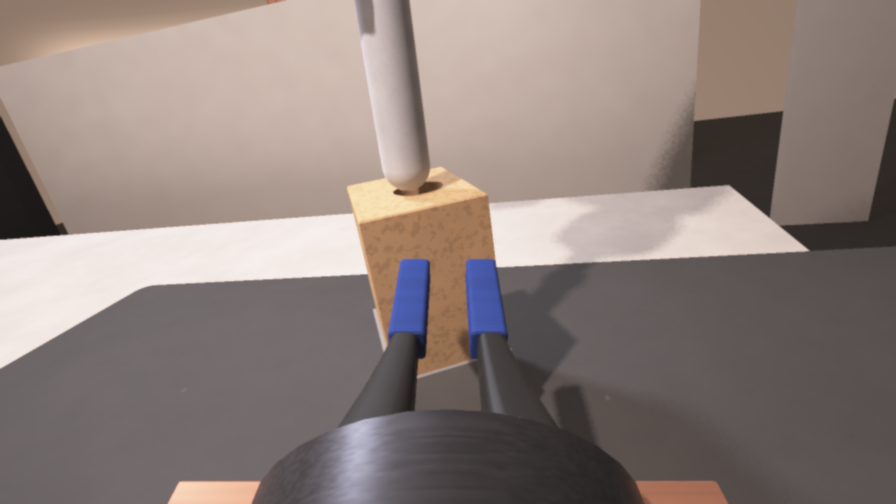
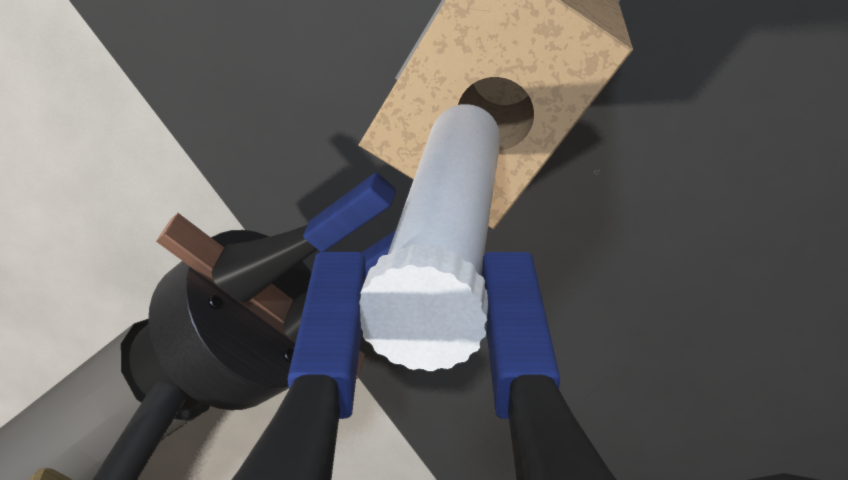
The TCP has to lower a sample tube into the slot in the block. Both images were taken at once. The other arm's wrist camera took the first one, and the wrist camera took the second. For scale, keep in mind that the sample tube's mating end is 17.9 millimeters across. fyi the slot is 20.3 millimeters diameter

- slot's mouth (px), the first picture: (418, 188)
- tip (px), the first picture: (409, 189)
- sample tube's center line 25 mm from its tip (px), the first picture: (399, 121)
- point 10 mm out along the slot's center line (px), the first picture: (413, 163)
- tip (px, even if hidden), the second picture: (468, 126)
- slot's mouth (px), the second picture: (495, 114)
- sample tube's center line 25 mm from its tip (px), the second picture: (458, 168)
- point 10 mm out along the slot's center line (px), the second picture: (491, 128)
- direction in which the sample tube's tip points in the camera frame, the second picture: [0.15, -0.52, 0.84]
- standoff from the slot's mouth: 0.0017 m
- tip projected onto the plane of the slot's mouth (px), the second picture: (469, 124)
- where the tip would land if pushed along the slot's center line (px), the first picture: (410, 193)

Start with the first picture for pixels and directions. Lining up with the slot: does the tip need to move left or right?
right

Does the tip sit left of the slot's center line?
yes

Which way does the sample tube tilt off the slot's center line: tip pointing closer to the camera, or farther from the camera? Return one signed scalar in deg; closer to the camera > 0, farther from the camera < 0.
-1

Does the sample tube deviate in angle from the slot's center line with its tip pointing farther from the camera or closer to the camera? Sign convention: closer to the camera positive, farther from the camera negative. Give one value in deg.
-1

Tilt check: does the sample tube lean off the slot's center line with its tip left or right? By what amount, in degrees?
2° left

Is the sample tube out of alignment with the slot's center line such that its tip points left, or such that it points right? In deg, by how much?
2° left

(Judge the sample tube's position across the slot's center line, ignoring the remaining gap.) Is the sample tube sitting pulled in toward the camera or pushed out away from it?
Pulled in toward the camera, 6.7 mm.
